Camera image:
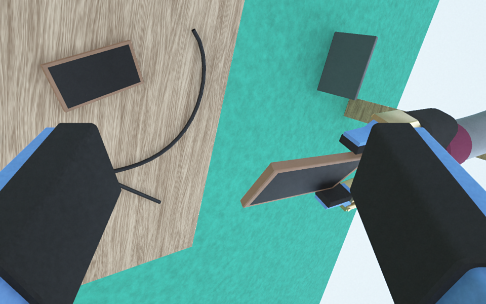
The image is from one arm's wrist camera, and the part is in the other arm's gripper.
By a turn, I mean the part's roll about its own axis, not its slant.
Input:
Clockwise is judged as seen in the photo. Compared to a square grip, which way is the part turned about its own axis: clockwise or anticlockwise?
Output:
Clockwise
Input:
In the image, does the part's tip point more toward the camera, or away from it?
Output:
Toward
